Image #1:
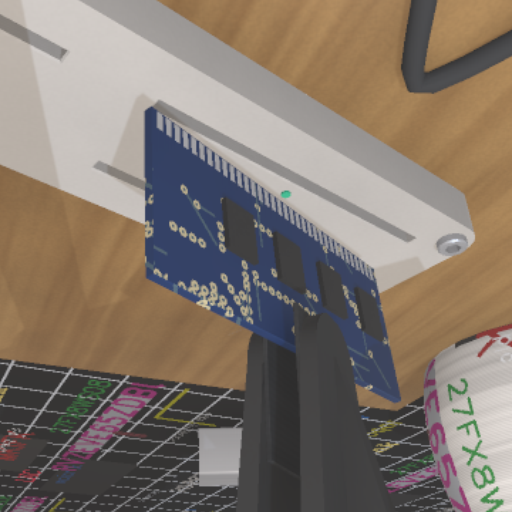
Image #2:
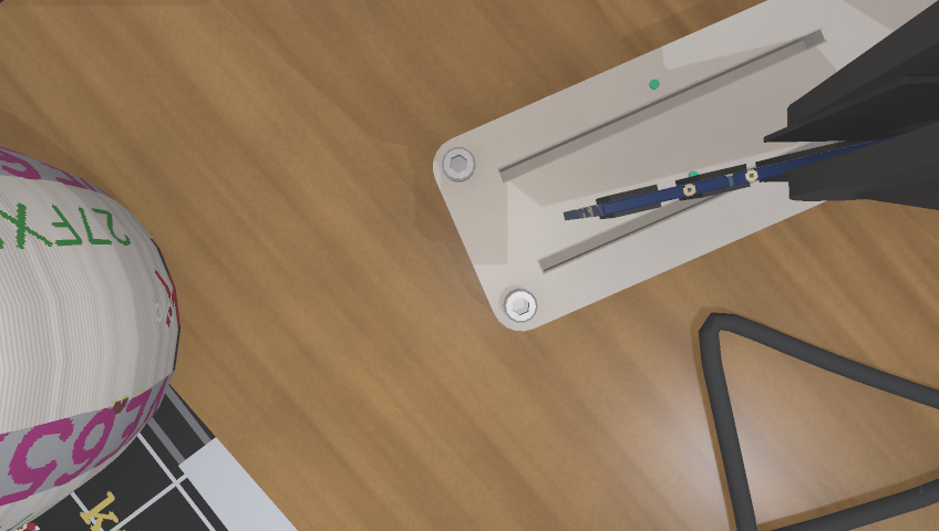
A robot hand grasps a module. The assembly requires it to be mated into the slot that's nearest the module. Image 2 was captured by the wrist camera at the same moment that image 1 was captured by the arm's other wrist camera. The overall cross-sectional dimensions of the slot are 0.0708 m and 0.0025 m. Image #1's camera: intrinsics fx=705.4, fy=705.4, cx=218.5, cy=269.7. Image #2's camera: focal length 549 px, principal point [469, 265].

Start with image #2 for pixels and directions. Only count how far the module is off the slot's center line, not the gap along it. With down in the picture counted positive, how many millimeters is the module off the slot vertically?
-1.9 mm
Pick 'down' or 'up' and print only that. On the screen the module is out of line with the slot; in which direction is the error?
up
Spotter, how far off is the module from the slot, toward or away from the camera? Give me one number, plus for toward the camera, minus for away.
-5.7 mm
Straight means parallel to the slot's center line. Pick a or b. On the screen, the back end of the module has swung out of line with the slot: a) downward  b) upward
a
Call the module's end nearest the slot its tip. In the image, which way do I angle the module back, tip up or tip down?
Tip down
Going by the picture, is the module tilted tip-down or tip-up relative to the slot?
tip-up
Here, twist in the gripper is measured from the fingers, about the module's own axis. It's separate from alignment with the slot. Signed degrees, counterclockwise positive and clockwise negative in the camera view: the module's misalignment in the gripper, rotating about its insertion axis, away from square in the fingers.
12°
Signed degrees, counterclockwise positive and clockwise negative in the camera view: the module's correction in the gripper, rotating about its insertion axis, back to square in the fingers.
-12°
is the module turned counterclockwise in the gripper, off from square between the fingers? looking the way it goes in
yes
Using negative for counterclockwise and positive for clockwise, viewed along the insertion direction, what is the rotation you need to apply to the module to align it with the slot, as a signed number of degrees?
-11°
